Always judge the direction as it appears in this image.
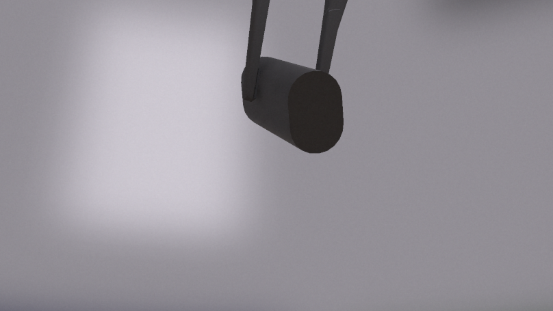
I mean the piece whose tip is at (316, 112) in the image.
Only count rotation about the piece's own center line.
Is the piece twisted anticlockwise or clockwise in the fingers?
anticlockwise
